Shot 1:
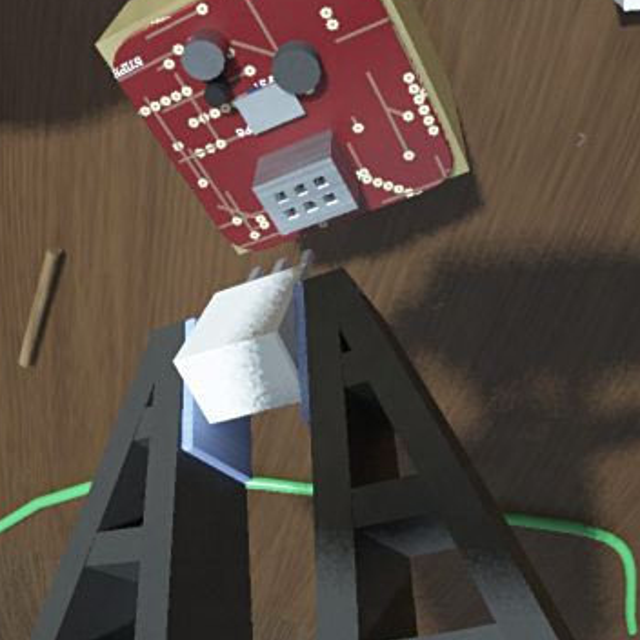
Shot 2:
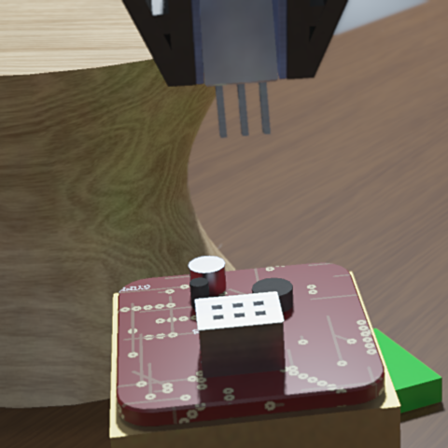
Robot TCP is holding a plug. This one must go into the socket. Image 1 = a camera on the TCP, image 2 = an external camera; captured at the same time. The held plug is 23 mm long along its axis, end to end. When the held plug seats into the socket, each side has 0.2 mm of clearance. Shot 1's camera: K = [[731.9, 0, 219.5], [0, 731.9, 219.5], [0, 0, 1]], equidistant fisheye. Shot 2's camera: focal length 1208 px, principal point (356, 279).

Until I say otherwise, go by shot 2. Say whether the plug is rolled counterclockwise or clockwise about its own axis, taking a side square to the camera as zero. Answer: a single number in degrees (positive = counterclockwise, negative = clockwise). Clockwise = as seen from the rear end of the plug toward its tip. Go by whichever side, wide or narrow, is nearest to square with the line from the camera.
3
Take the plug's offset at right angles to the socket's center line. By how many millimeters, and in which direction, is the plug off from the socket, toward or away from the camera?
7.6 mm away from the camera
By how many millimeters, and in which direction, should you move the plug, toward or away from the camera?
7.6 mm toward the camera
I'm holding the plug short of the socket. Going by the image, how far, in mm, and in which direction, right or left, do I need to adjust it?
3.0 mm, left
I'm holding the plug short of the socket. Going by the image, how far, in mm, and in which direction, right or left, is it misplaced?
3.0 mm, right
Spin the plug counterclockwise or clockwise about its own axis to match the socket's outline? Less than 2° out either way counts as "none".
none
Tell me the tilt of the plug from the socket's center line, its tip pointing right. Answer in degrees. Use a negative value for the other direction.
1
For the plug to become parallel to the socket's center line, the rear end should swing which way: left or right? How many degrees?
Right, 1°
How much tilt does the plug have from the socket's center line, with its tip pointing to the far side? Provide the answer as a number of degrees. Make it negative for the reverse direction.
-15
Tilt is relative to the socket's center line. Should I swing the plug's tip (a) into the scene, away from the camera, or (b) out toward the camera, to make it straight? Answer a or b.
a
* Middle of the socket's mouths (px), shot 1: (305, 198)
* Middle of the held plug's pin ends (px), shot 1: (289, 274)
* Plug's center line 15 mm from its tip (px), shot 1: (261, 338)
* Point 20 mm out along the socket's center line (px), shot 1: (296, 280)
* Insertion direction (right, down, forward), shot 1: [0.15, -0.60, 0.79]
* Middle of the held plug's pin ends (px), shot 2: (245, 134)
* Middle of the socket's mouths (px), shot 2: (238, 310)
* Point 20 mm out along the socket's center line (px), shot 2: (230, 200)
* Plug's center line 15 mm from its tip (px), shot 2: (236, 40)
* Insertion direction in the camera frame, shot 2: [0.02, 0.89, 0.46]
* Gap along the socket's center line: 28.1 mm
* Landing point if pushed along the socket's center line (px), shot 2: (254, 288)
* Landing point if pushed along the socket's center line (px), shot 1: (303, 154)
